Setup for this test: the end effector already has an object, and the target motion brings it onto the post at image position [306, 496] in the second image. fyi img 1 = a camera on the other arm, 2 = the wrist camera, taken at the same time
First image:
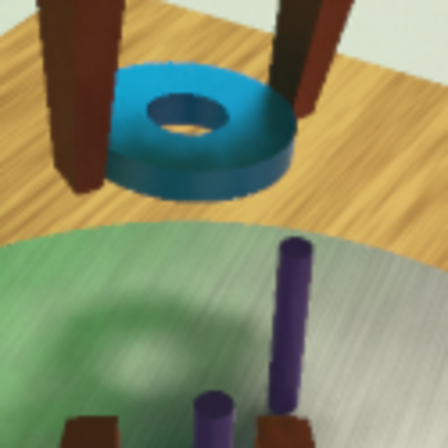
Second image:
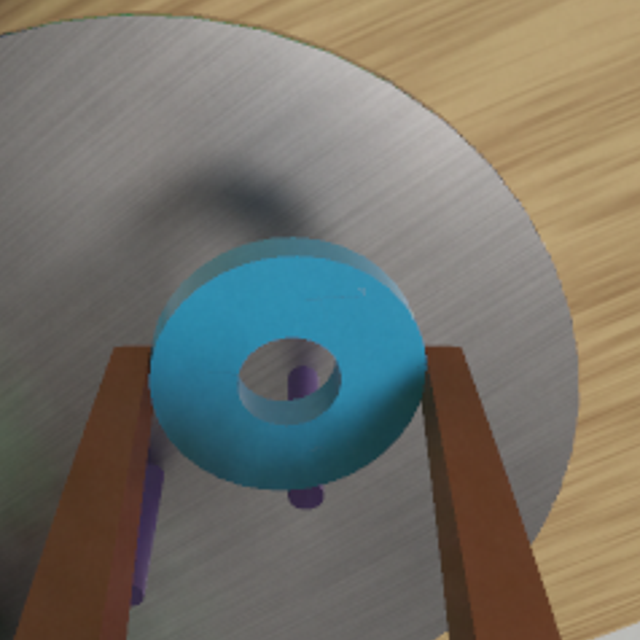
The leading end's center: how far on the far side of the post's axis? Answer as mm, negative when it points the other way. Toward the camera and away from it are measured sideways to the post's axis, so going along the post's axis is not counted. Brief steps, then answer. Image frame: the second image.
The second image: leading end at (285, 359), post at (306, 496)
The first image: leading end at (184, 145), post at (296, 247)
Let g be the gap along the axis, d the offset away from the second image's camera, and s the offset to the right in the second image
s ≈ -3.0 mm
In the second image it looks -20.8 mm out along the axis: 0.65 g + 0.76 d + 0.01 s = -20.8
In the first image it looks 17.3 mm out along the axis: 0.81 g - 0.46 d + 0.38 s = 17.3
Solving: g = 4.9 mm, d = -31.5 mm
=> -31.5
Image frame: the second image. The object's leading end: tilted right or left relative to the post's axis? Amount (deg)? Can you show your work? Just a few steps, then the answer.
Leading end at (285, 359)
10 mm back along its center line: (291, 396)
If it were straight, that would be at (285, 396)
The difference has a component of 6.1 px right
At about 6.99 px/mm, that's 6.1 / 6.99 = 0.9 mm
Its tail end leans asin(0.9 / 10) = 5° that way, so its leading end points left
=> Left, 5°
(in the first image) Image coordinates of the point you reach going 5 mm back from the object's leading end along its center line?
(186, 120)
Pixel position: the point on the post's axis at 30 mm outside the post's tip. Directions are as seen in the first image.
(309, 94)
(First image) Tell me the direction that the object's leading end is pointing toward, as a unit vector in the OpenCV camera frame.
[-0.08, 0.73, 0.68]
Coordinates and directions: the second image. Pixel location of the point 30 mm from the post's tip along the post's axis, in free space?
(309, 622)
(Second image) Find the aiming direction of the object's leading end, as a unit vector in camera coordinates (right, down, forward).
[-0.09, -0.54, 0.84]
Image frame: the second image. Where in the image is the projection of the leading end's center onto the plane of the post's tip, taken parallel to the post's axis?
(285, 342)
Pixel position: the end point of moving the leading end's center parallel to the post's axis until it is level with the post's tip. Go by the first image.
(184, 168)
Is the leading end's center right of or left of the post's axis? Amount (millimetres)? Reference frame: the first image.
Left, 21.2 mm
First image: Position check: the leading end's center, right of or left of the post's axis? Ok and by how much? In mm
Left, 21.2 mm
